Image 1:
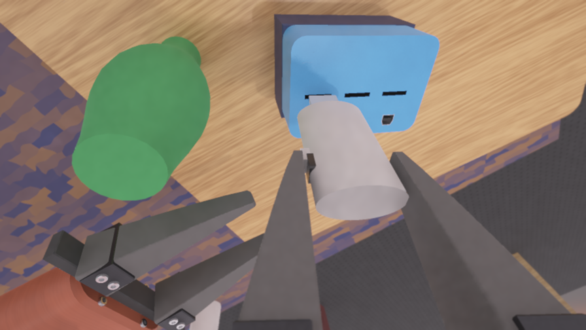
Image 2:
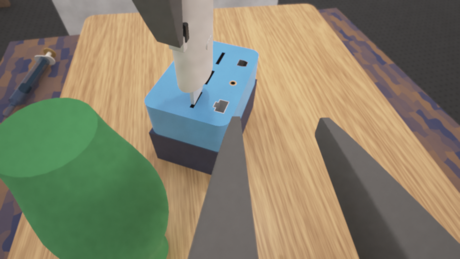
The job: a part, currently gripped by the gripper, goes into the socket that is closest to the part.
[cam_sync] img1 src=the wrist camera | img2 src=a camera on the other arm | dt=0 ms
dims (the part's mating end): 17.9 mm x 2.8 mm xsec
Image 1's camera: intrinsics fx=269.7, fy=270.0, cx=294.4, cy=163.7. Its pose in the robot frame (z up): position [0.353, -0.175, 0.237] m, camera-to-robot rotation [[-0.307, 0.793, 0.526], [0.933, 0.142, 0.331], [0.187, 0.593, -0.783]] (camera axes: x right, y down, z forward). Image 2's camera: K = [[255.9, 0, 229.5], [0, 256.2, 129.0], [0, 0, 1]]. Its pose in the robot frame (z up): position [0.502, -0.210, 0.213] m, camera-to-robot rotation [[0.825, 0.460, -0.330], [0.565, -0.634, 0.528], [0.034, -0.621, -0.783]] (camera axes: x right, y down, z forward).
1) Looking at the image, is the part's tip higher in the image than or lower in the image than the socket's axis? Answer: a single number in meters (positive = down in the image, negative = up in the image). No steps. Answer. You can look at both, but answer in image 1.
0.0000

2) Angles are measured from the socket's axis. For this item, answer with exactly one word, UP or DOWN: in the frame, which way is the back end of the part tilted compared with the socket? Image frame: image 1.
DOWN

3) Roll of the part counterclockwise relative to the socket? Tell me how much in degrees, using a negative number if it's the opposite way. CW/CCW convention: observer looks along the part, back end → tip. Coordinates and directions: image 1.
1

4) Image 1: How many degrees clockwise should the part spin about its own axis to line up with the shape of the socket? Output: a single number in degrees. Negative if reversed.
1

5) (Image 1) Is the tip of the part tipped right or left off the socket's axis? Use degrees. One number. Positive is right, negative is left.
5

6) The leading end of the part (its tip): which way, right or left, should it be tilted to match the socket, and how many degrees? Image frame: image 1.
Left, 5°
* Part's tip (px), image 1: (322, 97)
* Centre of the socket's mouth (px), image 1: (318, 96)
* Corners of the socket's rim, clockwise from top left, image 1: (304, 94), (331, 93), (331, 98), (304, 99)
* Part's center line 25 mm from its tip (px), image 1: (329, 116)
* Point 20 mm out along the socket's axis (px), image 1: (326, 109)
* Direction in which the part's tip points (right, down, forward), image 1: [-0.10, -0.65, 0.76]
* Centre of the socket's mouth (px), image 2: (196, 99)
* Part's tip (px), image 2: (197, 96)
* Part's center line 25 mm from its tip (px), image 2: (195, 71)
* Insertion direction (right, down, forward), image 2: [-0.03, 0.62, 0.78]
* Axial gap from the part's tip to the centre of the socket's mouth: 0.0017 m
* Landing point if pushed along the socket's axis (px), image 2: (197, 97)
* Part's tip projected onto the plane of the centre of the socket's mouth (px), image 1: (321, 96)
